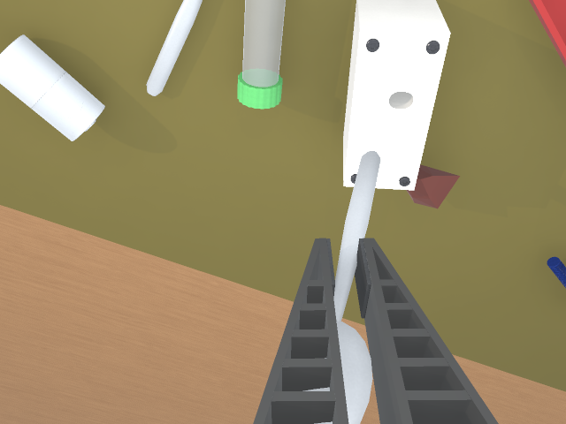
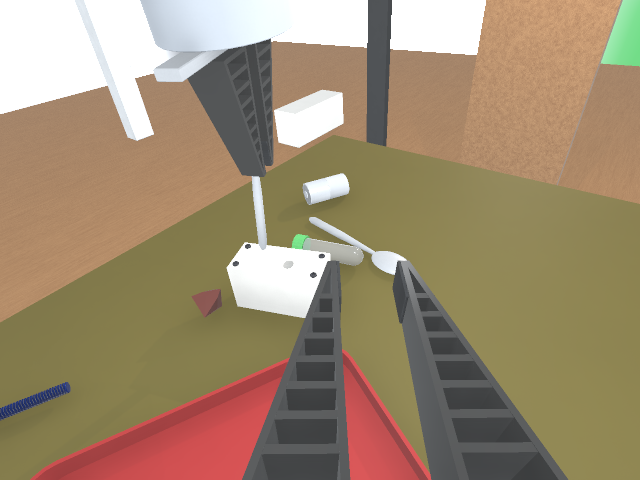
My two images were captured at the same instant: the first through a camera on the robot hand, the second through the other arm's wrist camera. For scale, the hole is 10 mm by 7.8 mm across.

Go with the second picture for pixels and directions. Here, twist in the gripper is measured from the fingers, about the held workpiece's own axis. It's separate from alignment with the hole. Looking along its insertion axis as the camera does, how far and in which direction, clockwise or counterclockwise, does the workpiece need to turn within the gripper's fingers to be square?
It needs to turn 15.2° clockwise in the fingers.
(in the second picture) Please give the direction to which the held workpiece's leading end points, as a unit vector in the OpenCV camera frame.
[0.03, 0.89, 0.46]
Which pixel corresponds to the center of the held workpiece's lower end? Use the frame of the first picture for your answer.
[371, 154]
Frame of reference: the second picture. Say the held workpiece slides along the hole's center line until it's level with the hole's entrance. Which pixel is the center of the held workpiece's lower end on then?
[264, 253]
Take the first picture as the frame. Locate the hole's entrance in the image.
[401, 100]
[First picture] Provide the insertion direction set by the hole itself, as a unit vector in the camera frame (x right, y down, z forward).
[0.09, -0.66, 0.75]
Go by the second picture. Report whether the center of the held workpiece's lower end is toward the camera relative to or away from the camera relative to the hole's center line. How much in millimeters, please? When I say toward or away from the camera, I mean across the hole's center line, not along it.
away, 20 mm
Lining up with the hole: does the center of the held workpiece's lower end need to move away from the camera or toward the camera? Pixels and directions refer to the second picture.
toward
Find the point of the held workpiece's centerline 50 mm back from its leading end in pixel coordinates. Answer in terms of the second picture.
[257, 189]
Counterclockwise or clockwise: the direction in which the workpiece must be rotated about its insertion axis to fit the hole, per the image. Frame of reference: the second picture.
clockwise
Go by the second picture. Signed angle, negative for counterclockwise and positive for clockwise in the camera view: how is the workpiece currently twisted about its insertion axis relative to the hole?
-15.1°
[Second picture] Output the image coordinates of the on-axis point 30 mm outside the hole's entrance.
[283, 233]
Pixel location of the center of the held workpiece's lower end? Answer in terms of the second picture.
[263, 248]
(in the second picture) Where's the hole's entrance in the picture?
[288, 264]
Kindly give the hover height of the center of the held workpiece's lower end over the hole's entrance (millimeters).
5 mm
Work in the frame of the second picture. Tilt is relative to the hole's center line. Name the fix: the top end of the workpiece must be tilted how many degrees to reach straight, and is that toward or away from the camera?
8.8 degrees toward the camera
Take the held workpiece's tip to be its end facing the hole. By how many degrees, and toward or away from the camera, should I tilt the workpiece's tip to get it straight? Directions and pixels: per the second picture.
8.8 degrees, away from the camera.
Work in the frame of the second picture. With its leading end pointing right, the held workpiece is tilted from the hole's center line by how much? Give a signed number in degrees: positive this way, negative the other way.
-4.1
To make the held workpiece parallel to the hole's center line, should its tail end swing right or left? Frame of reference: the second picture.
left
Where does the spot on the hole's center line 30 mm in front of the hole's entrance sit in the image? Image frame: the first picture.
[408, 139]
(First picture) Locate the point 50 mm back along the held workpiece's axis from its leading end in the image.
[354, 230]
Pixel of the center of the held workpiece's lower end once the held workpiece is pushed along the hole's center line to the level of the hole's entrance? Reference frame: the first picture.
[371, 148]
